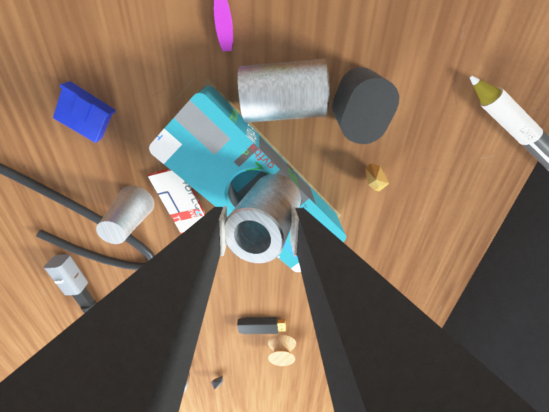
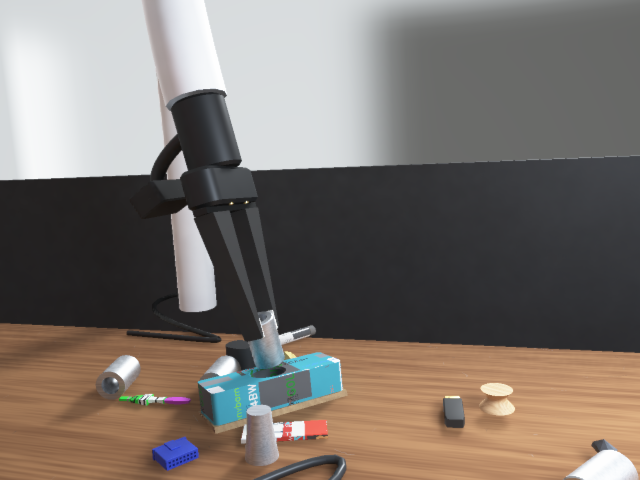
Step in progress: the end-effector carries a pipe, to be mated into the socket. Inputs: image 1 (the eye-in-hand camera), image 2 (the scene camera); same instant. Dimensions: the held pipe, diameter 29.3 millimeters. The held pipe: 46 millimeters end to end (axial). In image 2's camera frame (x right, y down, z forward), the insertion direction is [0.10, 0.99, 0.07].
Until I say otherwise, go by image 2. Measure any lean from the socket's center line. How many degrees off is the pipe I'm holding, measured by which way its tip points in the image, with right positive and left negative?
9.2°

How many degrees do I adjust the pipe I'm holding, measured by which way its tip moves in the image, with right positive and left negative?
-9.2°

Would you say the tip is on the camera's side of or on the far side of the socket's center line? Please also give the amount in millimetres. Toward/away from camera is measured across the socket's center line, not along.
Far side, 13.3 mm

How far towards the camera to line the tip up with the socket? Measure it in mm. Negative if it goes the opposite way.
13.3

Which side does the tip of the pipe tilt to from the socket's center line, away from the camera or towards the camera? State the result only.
Away

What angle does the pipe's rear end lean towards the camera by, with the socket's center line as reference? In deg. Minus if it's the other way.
14.1

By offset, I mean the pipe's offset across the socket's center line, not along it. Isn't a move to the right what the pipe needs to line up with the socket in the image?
No
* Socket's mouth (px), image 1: [253, 194]
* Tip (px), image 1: [276, 197]
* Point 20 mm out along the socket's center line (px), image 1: [252, 211]
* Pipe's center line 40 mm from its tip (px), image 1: [256, 231]
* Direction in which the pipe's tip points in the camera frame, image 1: [0.24, -0.42, 0.87]
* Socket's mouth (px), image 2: [267, 371]
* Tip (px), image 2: [269, 360]
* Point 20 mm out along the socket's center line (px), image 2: [265, 351]
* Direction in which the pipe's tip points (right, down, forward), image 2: [0.22, 0.92, 0.33]
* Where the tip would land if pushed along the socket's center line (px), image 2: [270, 367]
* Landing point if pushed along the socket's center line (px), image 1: [275, 192]

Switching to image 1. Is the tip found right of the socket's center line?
Yes

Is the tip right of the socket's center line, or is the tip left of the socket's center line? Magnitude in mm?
Right, 13.7 mm
